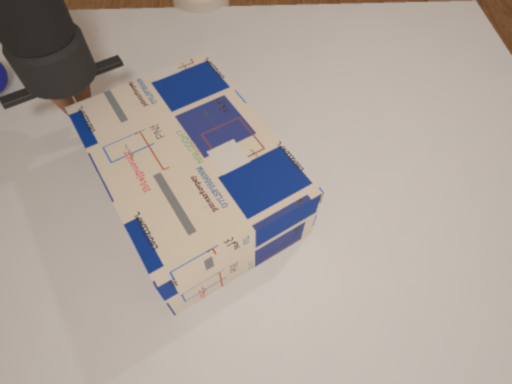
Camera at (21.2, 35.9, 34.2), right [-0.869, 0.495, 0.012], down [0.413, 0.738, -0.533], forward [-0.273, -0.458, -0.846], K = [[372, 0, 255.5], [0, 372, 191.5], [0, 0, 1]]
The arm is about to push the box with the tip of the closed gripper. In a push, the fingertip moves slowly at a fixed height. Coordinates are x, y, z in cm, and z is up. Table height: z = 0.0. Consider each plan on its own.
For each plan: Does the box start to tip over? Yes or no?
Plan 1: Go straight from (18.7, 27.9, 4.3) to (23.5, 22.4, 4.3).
No
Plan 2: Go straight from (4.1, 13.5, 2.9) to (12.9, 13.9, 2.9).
No
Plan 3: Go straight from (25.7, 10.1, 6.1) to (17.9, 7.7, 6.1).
No
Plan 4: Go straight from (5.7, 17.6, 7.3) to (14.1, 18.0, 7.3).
No
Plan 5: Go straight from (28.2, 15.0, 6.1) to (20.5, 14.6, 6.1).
No
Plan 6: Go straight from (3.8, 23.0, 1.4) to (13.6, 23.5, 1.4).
No
